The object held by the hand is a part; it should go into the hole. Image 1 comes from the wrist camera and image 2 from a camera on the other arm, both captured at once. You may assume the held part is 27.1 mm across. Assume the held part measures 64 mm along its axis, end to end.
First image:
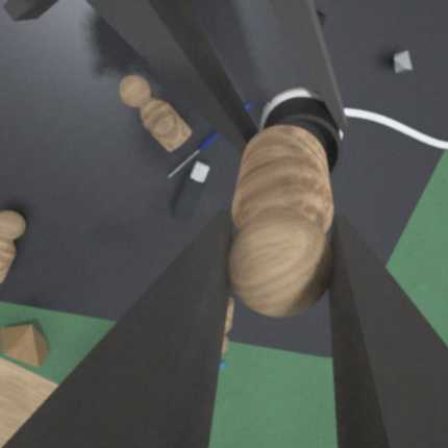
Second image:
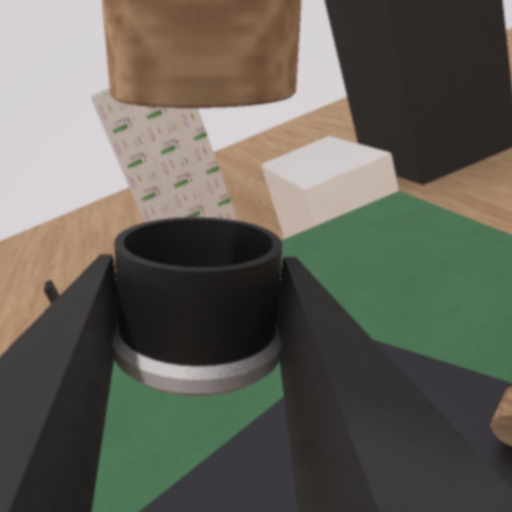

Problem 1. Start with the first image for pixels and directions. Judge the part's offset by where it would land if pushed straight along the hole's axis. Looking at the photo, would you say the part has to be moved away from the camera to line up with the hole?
Yes
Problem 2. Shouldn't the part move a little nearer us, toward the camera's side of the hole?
No
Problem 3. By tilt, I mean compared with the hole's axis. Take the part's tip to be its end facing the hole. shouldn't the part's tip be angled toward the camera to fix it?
yes
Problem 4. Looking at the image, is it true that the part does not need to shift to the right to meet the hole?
No
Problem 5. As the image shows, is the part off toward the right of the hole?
No
